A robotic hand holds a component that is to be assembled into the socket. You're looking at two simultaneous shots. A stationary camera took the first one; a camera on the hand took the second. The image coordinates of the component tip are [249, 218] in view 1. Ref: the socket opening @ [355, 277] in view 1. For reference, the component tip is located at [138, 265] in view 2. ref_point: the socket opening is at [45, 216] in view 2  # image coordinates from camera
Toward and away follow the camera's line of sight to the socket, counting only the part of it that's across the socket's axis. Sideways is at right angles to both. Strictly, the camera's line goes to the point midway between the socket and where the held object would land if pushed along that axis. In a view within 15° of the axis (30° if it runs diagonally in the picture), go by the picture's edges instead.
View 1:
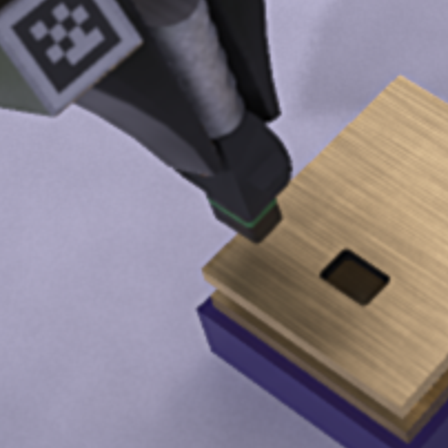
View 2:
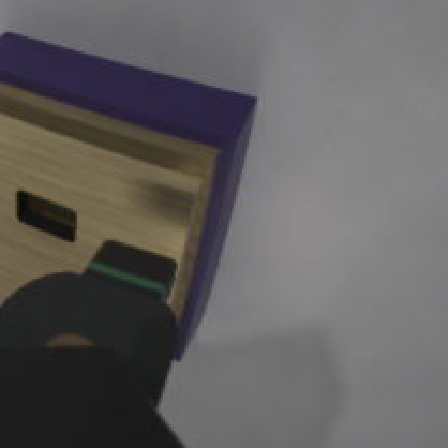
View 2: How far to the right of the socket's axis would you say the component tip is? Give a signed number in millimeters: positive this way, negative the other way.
15.6
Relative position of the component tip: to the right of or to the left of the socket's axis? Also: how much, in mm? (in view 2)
15.6 mm right
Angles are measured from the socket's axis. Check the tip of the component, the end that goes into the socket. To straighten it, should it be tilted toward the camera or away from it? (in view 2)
Toward the camera
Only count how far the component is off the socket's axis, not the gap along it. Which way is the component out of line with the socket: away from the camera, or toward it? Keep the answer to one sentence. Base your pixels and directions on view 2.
It is out of line toward the camera.
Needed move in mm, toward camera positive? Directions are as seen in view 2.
-11.6 mm
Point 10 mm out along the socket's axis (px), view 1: [347, 244]
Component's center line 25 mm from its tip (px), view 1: [214, 130]
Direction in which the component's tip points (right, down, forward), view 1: [0.08, 0.68, 0.73]
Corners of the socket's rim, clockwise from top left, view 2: [16, 187], [77, 211], [75, 244], [16, 220]
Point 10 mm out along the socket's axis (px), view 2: [11, 252]
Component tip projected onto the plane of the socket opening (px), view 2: [158, 235]
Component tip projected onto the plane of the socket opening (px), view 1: [256, 242]
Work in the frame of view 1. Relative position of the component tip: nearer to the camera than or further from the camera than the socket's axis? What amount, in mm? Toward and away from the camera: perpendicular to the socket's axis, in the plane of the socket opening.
13.0 mm further
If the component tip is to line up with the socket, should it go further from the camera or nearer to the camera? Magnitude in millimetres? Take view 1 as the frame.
13.0 mm nearer
